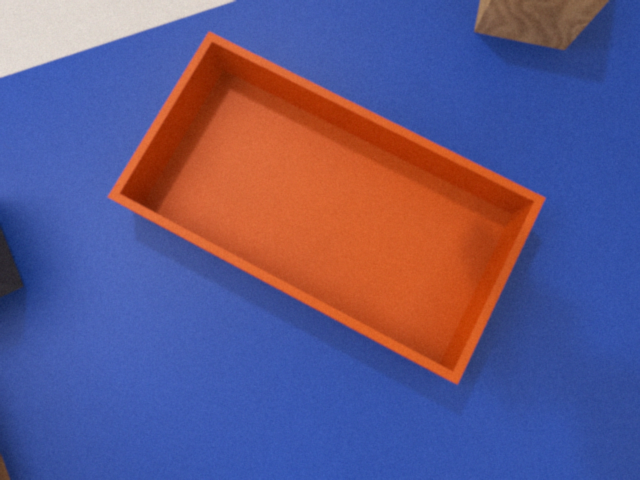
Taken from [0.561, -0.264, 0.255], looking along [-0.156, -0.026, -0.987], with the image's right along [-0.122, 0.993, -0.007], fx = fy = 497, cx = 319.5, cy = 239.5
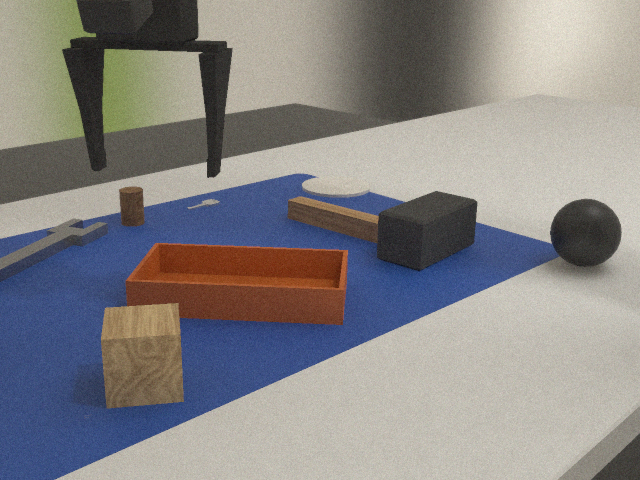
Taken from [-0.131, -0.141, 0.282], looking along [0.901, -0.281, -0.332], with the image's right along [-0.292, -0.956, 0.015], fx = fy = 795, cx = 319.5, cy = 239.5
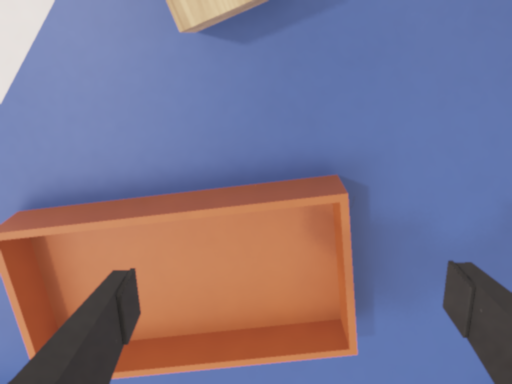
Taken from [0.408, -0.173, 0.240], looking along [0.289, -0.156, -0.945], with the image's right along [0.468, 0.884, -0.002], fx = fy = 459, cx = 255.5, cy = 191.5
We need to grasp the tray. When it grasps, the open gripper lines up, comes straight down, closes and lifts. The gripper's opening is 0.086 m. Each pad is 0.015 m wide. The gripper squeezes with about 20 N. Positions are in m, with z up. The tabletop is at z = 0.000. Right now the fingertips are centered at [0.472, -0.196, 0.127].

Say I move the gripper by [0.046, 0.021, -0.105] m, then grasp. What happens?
It's held firmly, and lifts cleanly.
